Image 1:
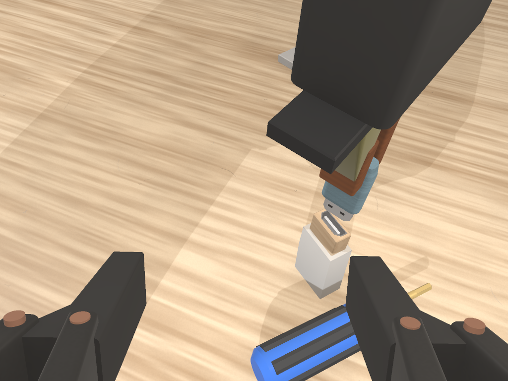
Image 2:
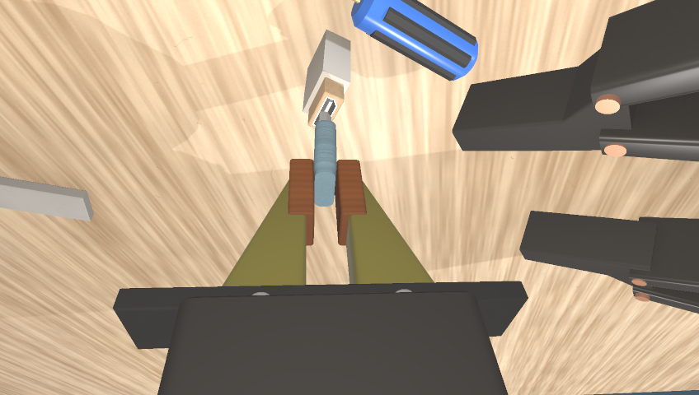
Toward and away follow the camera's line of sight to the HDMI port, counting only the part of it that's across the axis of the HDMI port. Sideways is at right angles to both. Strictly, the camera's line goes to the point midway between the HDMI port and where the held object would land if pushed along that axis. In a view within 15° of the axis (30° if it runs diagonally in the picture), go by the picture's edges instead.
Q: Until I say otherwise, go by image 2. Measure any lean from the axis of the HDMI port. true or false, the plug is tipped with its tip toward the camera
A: false
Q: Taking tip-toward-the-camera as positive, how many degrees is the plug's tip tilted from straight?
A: -2 degrees
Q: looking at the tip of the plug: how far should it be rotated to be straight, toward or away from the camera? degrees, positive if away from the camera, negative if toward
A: -2°
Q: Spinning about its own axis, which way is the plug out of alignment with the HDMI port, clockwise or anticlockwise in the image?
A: It's out anticlockwise.
